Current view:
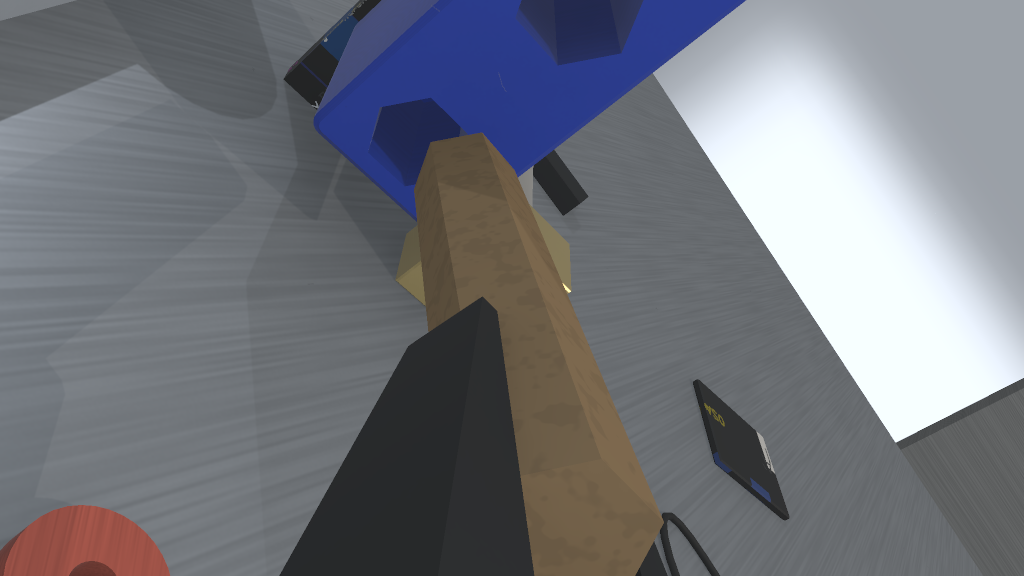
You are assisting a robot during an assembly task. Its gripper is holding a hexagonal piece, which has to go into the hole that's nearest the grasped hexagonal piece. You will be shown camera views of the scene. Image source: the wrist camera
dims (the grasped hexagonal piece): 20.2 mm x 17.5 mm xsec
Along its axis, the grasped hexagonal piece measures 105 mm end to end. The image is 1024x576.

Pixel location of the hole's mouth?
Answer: (417, 143)

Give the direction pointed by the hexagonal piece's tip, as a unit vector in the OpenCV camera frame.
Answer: [-0.13, -0.43, 0.89]

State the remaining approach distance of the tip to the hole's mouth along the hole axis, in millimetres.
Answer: 13.8 mm

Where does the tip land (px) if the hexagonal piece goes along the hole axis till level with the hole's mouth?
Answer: (468, 147)

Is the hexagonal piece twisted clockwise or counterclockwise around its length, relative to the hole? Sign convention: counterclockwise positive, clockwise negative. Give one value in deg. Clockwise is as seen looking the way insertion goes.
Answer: -3.5

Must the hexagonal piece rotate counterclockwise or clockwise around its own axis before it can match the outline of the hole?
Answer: Counterclockwise

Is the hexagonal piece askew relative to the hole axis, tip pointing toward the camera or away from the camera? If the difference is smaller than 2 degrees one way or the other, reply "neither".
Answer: Away

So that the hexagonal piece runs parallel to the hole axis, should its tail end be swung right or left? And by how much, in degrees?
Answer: Left, 6.3 degrees

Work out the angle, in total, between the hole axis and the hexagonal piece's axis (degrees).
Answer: 13.2 degrees
